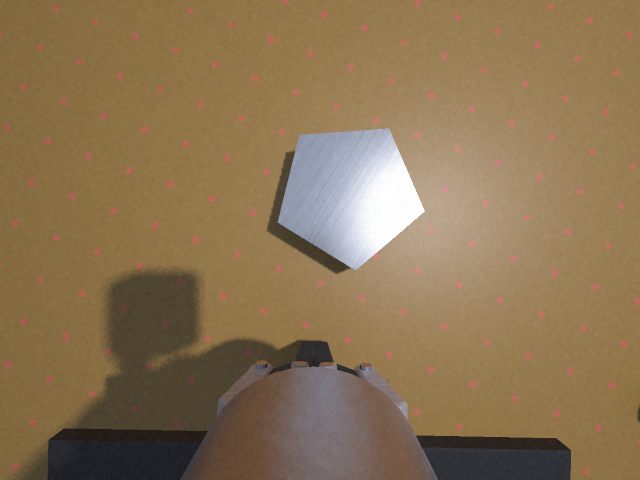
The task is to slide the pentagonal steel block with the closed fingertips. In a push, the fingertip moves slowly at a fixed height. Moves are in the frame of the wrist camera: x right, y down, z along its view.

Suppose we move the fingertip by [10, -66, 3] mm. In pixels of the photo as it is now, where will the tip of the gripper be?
[332, 230]

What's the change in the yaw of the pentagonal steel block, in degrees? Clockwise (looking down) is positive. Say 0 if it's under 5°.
0

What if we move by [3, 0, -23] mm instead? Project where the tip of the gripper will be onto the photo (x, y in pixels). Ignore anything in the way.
[318, 381]

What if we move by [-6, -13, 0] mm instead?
[303, 335]

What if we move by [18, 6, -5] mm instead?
[349, 376]
